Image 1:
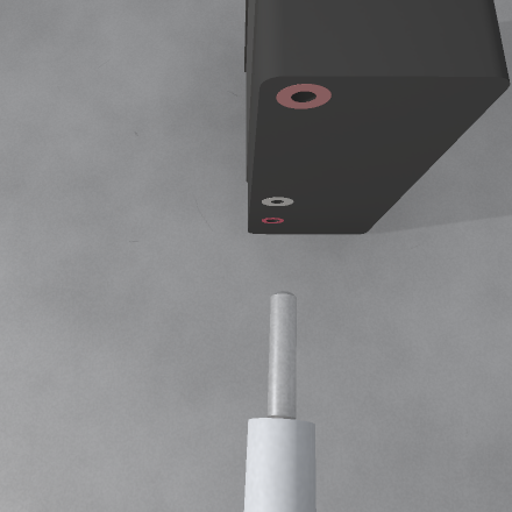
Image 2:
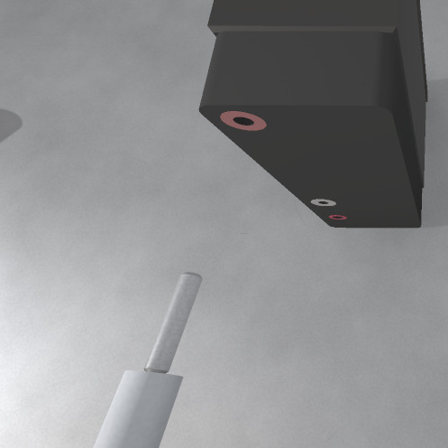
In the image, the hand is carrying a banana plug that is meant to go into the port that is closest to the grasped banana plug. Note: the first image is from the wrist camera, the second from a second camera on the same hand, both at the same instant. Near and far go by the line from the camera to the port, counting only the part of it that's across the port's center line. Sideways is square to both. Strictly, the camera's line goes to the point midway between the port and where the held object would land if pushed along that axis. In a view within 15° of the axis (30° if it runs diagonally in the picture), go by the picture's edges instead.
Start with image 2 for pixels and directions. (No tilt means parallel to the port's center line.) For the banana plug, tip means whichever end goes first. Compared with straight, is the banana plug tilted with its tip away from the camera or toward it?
It's tilted with its tip away from the camera.

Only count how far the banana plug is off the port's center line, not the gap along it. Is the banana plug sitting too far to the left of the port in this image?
Yes

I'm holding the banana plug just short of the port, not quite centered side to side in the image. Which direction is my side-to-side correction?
Rightward.

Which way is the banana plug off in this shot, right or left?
It's off to the left.

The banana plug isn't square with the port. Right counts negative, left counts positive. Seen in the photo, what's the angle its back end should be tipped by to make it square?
-8°

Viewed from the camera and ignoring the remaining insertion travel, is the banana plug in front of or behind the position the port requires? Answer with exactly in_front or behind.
behind
